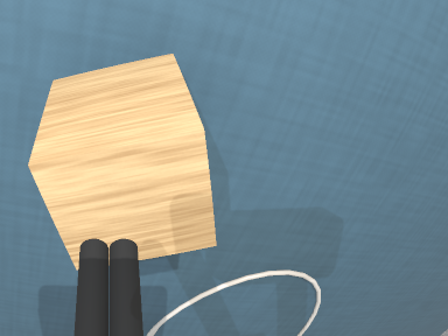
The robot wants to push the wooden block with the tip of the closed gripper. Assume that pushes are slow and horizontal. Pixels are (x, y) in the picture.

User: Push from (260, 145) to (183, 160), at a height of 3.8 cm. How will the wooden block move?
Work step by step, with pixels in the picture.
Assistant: In the picture, it goes mostly left.
The center of mass is at (128, 155). Projected to the push's height, it's at (129, 173).
The push's line passes through the center of mass.
Pushing left, through the center of mass, slides it with almost no turn.
Answer: It slides along with almost no turn.
